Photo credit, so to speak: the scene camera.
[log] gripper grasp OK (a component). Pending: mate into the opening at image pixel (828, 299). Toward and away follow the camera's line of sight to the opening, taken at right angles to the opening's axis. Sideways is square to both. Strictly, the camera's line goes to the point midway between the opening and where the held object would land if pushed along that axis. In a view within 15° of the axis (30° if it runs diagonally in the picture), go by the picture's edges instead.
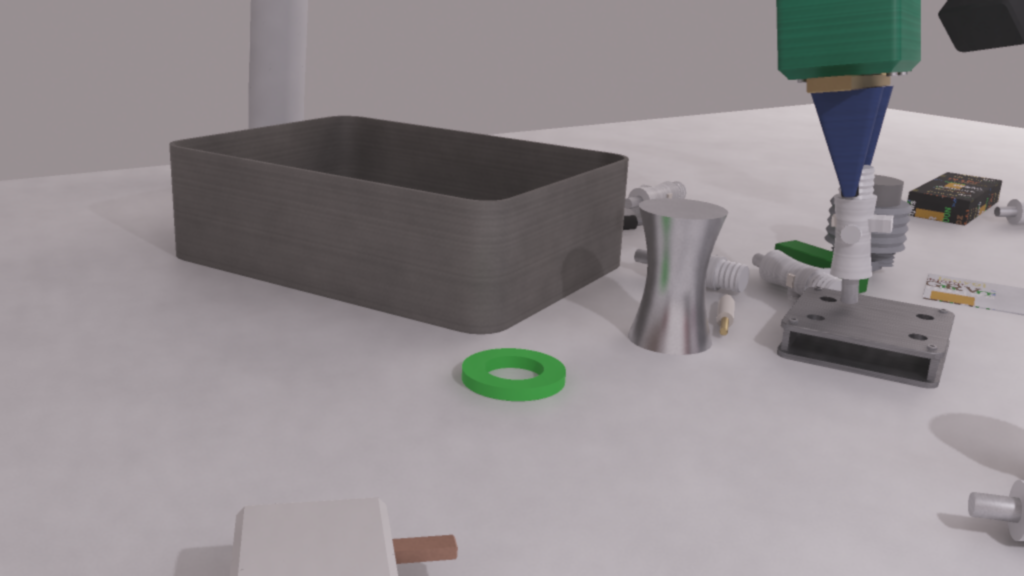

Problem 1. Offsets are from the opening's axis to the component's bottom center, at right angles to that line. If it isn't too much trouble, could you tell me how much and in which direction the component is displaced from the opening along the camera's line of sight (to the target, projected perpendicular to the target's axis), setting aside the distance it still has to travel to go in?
8.7 mm toward the camera

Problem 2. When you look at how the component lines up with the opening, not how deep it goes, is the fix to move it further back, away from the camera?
Yes

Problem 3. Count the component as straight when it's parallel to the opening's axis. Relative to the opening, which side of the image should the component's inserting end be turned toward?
Left

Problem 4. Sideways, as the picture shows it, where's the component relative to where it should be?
Too far right
